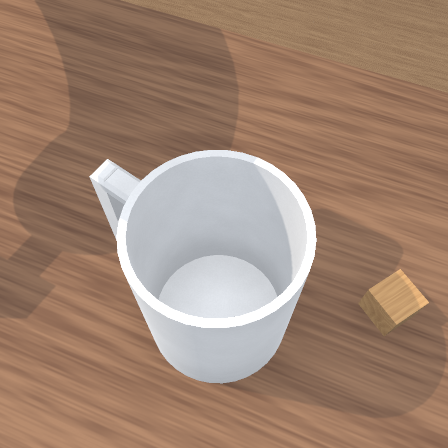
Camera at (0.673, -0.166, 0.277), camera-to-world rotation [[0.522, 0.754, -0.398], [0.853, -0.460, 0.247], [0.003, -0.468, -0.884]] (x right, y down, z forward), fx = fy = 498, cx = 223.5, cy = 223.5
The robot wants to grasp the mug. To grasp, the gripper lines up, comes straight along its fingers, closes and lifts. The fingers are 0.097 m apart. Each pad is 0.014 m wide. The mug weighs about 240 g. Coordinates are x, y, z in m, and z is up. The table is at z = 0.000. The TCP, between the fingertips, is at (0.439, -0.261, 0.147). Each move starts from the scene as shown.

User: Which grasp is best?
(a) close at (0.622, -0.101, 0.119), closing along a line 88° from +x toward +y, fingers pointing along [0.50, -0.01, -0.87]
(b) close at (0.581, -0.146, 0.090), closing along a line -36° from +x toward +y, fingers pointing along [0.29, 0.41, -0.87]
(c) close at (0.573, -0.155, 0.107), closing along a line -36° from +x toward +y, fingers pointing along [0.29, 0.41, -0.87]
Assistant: (b)

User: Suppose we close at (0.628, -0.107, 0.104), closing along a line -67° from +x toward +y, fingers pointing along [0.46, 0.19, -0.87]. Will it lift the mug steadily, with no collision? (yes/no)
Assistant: no

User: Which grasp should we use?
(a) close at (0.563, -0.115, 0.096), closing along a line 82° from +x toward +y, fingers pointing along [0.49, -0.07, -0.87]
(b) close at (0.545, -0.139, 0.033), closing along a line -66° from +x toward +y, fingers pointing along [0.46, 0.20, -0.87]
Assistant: (b)

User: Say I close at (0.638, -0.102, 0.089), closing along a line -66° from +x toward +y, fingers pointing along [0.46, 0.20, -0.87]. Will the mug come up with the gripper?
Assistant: No.

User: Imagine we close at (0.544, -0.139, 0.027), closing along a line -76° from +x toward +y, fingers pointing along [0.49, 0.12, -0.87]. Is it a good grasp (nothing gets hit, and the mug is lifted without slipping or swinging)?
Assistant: Yes

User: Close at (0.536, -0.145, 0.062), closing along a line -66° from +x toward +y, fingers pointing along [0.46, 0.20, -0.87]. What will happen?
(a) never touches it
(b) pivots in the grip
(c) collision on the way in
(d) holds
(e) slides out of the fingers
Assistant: d

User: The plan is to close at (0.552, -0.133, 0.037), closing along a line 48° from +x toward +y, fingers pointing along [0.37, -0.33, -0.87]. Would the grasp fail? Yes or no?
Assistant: Yes
